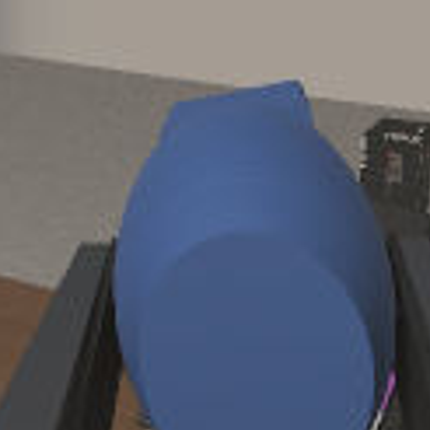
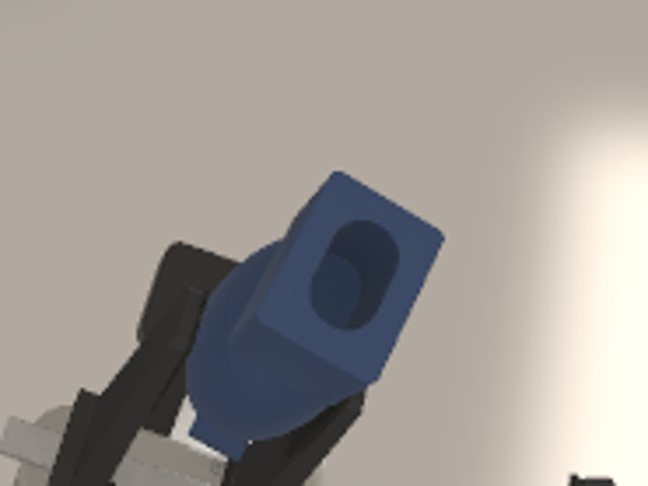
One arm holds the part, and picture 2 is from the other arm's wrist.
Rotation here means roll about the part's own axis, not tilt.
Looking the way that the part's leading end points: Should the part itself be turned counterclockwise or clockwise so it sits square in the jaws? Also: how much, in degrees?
clockwise, 10°

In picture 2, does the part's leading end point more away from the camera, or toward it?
toward
